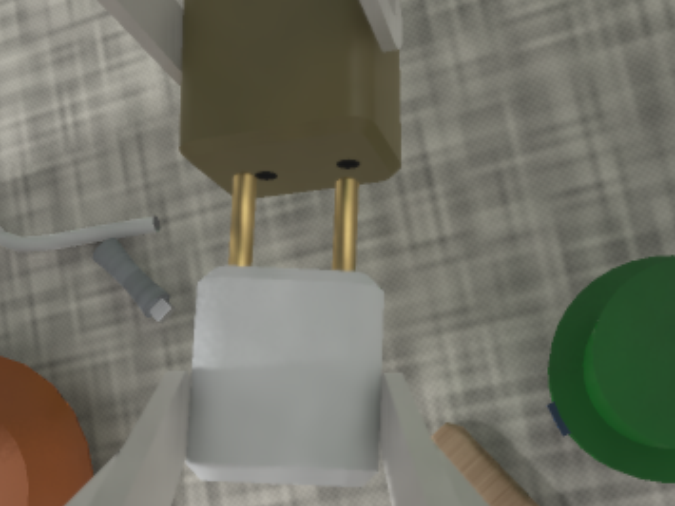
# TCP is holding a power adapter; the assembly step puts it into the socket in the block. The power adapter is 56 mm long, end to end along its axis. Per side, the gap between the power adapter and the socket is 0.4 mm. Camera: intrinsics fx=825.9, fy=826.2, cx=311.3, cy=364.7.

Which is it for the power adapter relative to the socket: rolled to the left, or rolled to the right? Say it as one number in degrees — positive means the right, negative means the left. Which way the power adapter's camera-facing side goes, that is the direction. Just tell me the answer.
21

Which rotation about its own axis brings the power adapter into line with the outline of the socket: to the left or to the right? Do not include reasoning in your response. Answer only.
left

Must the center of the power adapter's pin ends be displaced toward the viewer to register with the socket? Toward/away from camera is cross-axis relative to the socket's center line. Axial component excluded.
no

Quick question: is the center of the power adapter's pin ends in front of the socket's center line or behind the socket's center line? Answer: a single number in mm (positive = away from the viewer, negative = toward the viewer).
-24.3

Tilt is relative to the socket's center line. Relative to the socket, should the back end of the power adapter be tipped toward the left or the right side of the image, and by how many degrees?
Toward the right side, 2 degrees

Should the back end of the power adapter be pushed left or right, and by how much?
Right, 2°

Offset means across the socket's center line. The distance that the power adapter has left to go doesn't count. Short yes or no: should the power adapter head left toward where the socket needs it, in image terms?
No

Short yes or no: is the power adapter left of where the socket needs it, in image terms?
Yes

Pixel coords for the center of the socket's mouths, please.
(306, 170)

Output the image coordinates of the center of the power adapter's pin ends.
(296, 178)

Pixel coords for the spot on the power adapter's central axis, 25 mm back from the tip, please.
(290, 309)

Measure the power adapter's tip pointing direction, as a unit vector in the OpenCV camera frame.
[0.04, -0.99, 0.15]

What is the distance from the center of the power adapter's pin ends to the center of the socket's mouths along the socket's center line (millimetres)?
11.7 mm

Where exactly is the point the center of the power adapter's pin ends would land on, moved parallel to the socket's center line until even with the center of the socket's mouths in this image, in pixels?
(296, 118)

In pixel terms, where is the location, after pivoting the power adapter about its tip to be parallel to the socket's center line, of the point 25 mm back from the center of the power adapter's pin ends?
(295, 309)
